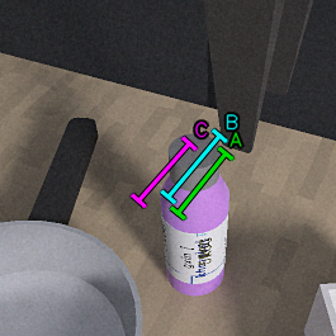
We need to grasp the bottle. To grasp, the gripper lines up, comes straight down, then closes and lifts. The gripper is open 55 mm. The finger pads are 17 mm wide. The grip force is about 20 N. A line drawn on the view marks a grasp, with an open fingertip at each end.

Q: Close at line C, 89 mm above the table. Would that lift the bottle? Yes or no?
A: No
